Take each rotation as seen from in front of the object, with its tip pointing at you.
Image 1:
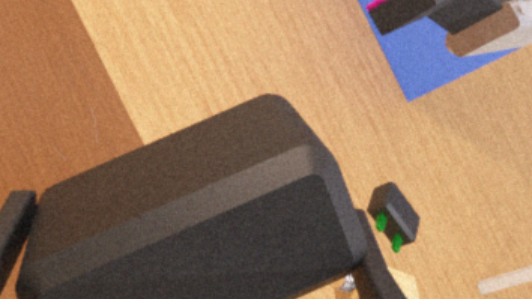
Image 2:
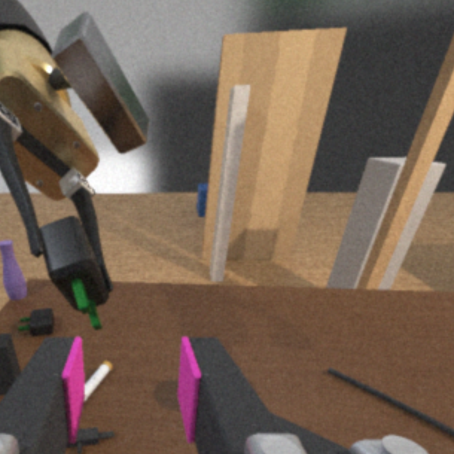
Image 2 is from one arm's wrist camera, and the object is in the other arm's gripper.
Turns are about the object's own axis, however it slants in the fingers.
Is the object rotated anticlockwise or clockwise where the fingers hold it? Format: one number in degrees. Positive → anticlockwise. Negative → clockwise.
-26

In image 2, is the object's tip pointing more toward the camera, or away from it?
Toward

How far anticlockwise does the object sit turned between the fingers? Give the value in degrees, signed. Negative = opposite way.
-26
